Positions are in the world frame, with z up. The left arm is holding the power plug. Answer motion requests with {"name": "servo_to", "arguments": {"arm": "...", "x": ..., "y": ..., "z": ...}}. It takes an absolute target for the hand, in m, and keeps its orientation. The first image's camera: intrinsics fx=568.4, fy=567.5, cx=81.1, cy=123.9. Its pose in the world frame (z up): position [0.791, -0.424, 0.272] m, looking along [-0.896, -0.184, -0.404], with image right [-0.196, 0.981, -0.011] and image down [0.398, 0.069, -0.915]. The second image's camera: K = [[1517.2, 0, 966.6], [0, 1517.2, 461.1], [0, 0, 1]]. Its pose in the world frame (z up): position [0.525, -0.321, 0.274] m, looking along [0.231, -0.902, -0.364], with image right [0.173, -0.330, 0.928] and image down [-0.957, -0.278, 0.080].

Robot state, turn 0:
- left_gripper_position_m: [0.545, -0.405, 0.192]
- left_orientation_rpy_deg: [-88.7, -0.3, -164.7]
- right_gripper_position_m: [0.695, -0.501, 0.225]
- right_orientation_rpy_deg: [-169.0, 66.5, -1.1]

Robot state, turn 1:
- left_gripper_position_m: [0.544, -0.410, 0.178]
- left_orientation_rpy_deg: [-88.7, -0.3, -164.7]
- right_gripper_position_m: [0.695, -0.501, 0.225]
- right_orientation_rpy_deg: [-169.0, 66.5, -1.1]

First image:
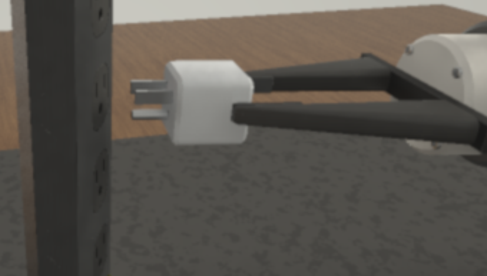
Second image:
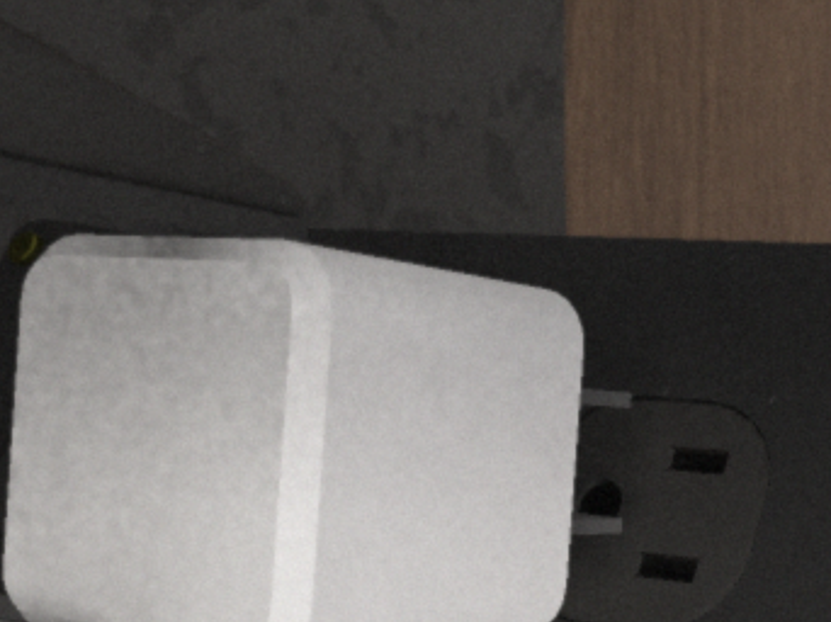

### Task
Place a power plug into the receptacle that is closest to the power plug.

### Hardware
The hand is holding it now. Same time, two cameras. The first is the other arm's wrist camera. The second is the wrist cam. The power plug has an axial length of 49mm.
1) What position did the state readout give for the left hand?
[0.544, -0.410, 0.178]
